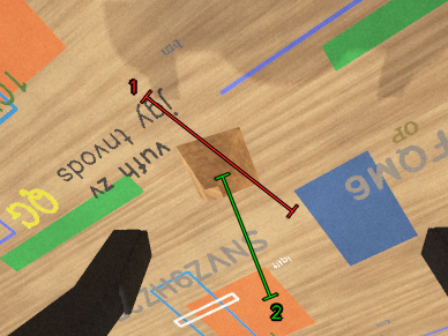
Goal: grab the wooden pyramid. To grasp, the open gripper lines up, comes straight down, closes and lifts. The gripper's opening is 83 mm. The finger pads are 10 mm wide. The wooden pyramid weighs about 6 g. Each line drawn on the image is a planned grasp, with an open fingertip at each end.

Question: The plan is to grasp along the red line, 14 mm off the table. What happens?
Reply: It slips out of the fingers as they lift.
